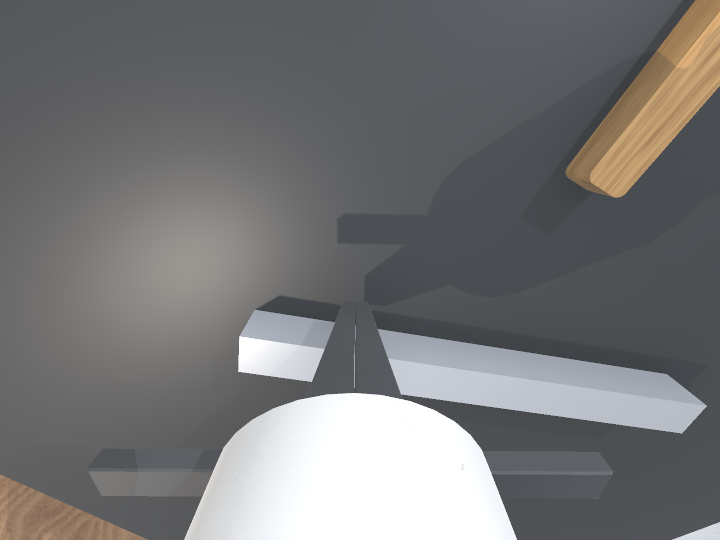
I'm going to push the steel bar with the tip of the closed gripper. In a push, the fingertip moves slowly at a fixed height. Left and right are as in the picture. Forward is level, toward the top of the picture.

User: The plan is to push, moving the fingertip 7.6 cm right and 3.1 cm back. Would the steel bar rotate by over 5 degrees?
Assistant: No.

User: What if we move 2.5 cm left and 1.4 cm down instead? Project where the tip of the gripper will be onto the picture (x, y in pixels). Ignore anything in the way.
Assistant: (307, 301)

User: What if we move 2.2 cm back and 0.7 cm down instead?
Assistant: (355, 344)
